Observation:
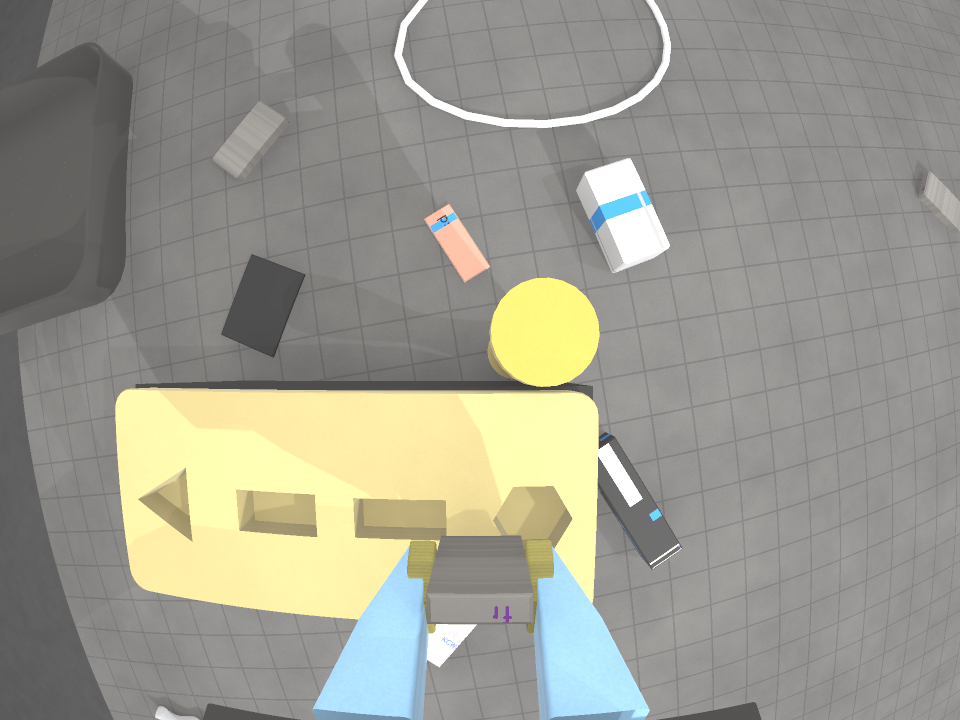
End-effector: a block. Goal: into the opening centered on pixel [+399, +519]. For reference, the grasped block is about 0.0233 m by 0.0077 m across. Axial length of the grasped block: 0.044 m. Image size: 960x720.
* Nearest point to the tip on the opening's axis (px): (397,523)
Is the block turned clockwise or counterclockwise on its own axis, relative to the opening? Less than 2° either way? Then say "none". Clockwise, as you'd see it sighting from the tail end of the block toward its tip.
none
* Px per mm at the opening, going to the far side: 3.1
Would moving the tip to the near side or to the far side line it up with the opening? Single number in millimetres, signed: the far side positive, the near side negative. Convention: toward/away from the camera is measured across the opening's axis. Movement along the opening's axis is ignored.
0
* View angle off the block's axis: 19°
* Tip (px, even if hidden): (481,547)
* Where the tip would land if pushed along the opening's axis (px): (481,543)
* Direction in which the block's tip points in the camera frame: [-0.01, 0.02, 1.00]
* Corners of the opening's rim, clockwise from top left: (353,498), (445,500), (446,540), (355,537)
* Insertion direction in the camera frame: [-0.01, 0.02, 1.00]
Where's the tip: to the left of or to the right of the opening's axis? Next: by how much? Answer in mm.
Right, 26 mm
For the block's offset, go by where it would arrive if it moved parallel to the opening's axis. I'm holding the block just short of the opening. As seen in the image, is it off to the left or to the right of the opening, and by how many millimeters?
To the right, 26 mm
